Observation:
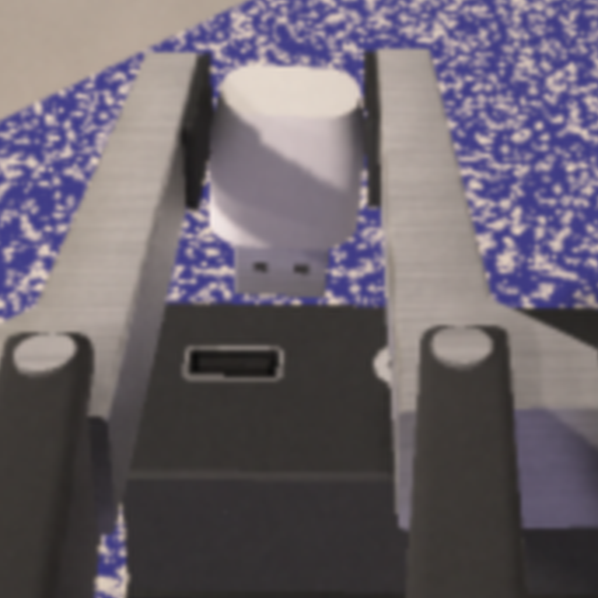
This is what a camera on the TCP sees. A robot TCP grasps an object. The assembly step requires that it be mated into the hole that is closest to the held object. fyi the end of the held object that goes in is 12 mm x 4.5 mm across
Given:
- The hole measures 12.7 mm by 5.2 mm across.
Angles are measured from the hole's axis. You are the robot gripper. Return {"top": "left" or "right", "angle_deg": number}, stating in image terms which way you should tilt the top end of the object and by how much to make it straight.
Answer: {"top": "left", "angle_deg": 2}
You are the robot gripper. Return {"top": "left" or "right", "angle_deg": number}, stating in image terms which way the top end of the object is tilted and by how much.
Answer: {"top": "right", "angle_deg": 2}
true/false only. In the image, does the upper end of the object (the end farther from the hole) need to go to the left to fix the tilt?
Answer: true
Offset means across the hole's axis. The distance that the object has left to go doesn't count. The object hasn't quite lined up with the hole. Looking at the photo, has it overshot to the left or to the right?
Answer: It has overshot to the right.
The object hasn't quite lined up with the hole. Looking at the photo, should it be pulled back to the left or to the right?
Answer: It should be pulled back to the left.
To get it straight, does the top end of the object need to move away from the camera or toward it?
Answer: Away
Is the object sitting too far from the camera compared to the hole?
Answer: No
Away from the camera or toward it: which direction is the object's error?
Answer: Toward the camera.
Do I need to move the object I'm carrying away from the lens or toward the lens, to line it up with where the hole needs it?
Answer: I need to move it away from the lens.
